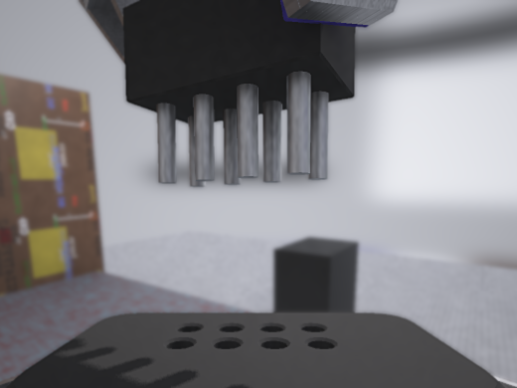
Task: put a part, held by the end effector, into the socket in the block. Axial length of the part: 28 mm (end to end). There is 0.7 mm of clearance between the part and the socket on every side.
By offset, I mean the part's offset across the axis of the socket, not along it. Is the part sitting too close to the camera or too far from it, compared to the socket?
Too close

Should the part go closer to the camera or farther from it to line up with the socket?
Farther

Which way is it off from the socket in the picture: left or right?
Left
